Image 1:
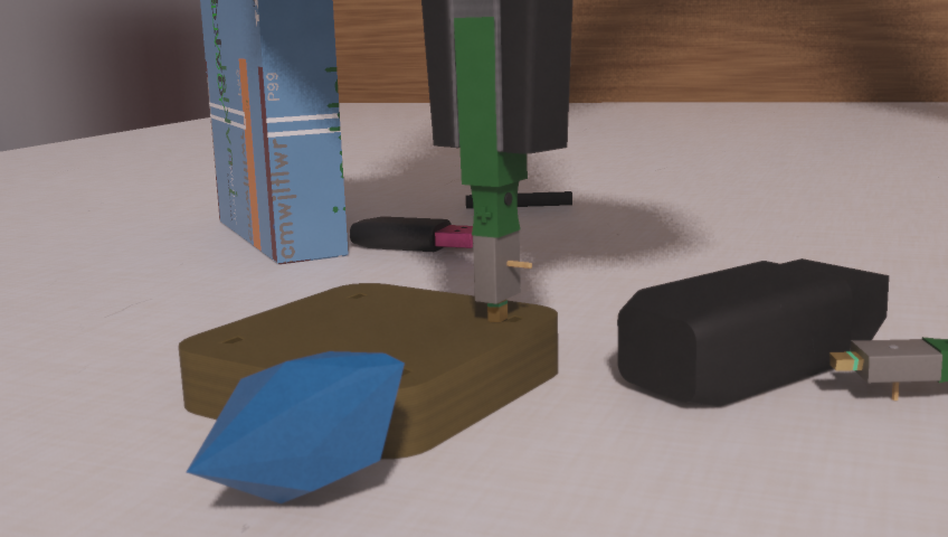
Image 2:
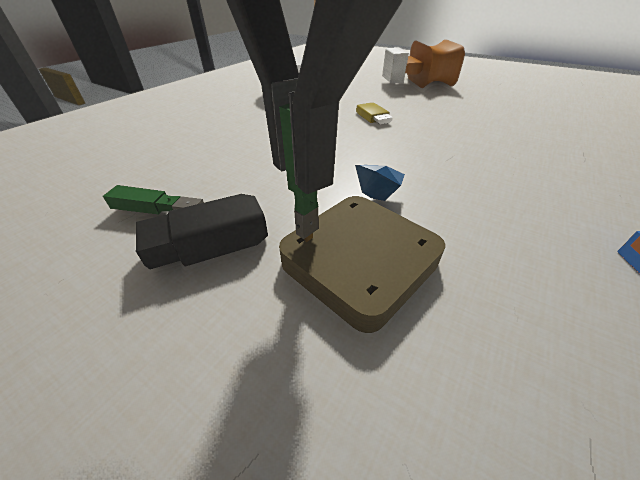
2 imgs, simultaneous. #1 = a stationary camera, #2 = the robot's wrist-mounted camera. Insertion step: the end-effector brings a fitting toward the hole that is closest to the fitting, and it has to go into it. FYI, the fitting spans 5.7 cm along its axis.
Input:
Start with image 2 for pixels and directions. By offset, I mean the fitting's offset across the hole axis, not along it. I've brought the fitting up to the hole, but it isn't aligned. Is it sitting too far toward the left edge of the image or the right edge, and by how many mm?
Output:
The right edge, 3.1 mm

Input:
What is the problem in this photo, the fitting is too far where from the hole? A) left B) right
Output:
B
